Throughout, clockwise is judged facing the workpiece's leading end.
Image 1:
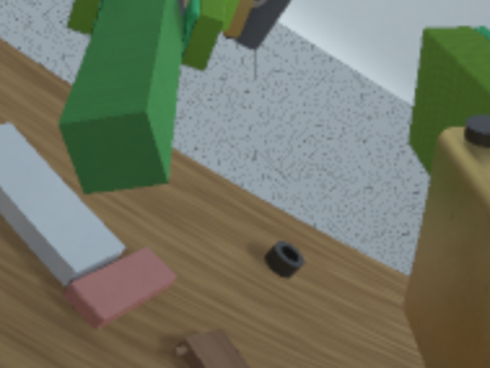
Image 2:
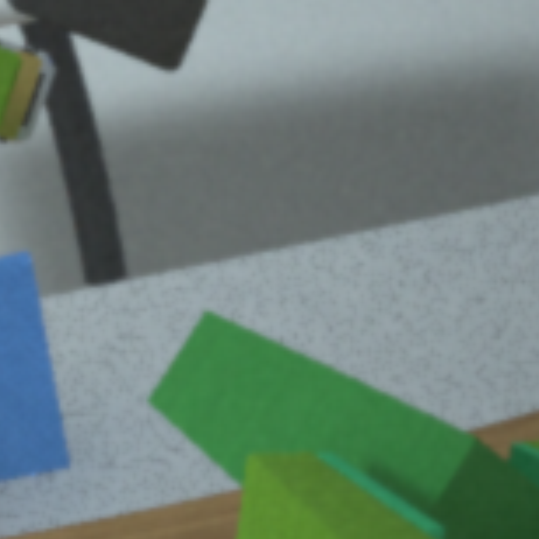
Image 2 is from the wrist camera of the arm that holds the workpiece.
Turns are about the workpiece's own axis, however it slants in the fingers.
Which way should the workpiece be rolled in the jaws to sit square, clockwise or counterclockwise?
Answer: Clockwise
